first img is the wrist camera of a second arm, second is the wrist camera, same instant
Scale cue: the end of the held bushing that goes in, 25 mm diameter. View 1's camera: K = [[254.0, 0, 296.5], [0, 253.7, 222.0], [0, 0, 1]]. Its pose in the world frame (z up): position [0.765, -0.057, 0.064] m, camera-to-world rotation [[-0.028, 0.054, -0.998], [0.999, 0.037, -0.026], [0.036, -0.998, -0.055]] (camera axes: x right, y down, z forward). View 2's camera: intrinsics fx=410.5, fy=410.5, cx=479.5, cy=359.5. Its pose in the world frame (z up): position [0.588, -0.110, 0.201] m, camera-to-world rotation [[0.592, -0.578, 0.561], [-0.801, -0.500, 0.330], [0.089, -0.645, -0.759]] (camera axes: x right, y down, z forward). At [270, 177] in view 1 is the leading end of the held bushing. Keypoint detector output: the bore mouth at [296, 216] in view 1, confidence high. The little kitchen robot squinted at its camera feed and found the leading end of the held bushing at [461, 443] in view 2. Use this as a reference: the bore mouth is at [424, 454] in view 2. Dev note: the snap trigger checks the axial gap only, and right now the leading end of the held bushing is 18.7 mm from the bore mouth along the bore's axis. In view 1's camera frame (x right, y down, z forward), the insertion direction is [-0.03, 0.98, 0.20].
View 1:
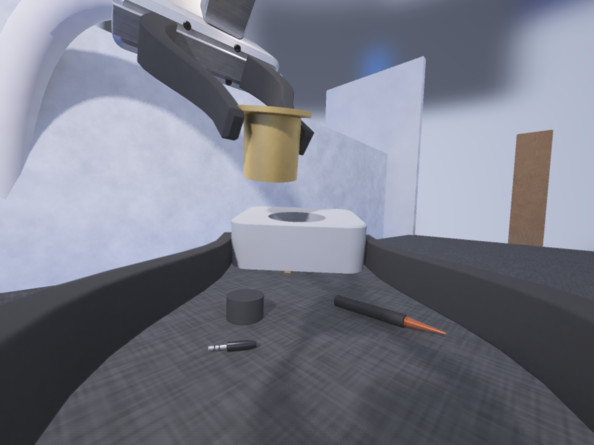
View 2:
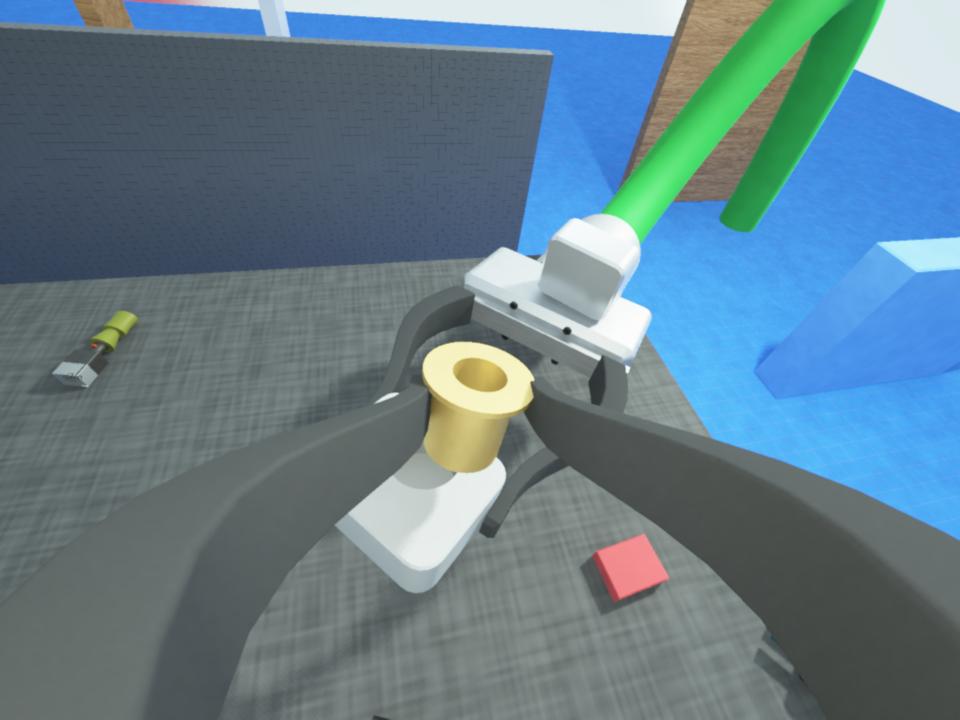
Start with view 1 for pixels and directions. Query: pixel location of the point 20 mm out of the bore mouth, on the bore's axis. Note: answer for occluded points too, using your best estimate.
[298, 175]
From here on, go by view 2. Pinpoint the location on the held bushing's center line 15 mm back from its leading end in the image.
[470, 409]
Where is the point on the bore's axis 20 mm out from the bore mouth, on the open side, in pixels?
[429, 421]
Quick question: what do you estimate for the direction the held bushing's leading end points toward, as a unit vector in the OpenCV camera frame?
[-0.22, 0.81, 0.55]
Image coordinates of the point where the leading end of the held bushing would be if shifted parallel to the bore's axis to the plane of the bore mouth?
[453, 473]
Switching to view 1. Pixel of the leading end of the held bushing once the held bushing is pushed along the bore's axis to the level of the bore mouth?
[270, 216]
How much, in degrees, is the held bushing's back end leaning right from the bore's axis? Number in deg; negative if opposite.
+2
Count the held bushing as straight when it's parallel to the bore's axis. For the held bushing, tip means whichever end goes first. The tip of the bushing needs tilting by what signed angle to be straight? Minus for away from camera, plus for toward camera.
+9°
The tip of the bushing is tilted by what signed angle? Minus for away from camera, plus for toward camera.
-9°
